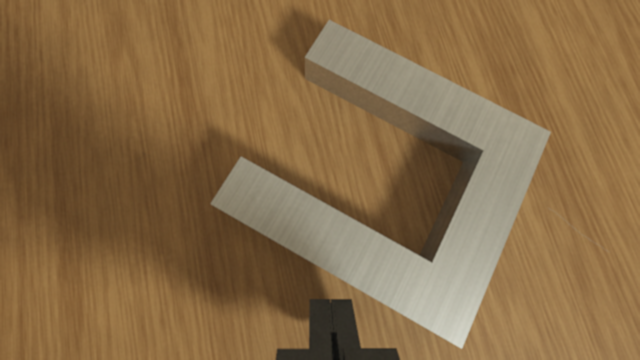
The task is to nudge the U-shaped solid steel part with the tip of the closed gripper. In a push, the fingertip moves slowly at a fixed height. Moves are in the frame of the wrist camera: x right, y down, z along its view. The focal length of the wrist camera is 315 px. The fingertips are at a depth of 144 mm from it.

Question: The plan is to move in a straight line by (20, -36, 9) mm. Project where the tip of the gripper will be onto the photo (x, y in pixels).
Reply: (370, 235)

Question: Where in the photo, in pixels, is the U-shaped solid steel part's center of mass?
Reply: (400, 180)

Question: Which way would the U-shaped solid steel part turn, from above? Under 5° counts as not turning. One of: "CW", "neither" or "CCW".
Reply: neither

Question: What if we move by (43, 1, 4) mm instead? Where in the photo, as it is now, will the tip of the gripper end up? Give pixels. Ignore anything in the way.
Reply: (421, 317)
